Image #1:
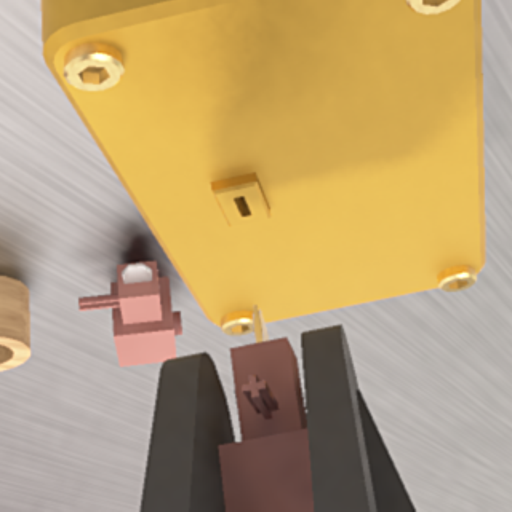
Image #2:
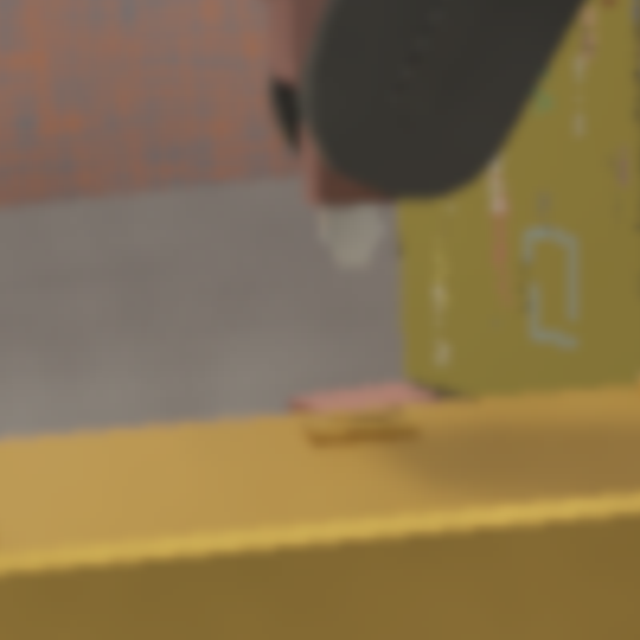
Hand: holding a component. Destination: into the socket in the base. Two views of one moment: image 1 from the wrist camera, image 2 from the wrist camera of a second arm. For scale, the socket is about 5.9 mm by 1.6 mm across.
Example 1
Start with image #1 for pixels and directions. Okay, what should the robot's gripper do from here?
It's lined up and straight, so push it straight in.
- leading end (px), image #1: (257, 308)
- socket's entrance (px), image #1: (242, 206)
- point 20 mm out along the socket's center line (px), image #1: (262, 342)
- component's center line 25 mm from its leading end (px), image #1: (286, 504)
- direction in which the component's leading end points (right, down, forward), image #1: [-0.13, -0.83, 0.54]
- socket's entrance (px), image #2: (360, 418)
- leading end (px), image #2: (353, 264)
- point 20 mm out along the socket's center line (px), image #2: (351, 217)
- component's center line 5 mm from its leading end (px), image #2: (351, 214)
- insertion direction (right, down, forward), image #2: [0.05, 0.96, 0.27]
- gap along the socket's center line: 1.5 cm
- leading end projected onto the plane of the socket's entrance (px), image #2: (360, 418)
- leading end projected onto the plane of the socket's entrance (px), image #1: (242, 206)
